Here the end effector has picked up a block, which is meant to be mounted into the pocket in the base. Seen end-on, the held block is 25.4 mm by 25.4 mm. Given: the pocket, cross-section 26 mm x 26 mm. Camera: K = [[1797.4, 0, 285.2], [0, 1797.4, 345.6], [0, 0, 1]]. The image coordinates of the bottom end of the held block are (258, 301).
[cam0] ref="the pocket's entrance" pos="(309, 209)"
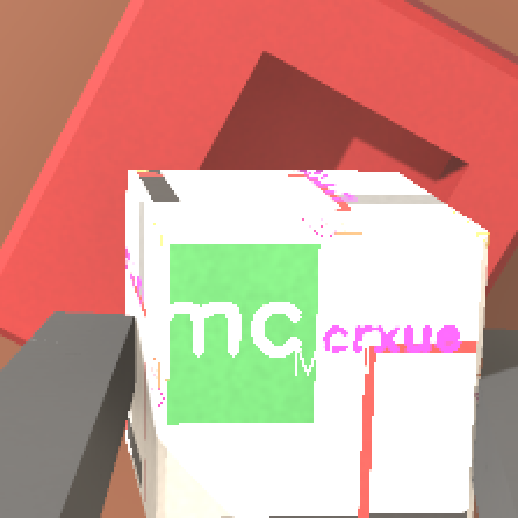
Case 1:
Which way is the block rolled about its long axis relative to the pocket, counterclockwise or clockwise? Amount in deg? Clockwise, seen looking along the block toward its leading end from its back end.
27° counterclockwise
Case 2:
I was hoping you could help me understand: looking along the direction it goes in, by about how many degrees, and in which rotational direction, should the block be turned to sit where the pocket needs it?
27° clockwise
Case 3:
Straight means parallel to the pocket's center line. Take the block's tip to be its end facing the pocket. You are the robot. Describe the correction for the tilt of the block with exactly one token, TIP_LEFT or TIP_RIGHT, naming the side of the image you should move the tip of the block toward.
TIP_RIGHT
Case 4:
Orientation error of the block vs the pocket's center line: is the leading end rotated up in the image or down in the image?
Down
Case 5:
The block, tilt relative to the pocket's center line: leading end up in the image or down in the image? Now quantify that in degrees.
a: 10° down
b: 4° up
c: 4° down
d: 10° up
c
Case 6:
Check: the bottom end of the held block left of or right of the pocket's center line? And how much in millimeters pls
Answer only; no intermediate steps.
5.7 mm left
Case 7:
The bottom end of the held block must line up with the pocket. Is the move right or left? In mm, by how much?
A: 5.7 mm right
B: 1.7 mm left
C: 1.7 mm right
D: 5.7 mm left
A
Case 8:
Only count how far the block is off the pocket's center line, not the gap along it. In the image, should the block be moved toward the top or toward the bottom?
Top
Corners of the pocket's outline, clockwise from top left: (263, 50), (469, 164), (353, 360), (152, 253)
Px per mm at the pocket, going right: 9.0
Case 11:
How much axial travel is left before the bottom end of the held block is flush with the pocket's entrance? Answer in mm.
Can't tell exactly when looking along the axis: about 22 to 43 mm. A look from the side would help.
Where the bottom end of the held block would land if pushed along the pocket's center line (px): (259, 226)
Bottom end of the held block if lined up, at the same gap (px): (318, 281)
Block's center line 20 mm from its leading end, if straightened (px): (258, 366)
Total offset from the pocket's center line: 6.0 mm
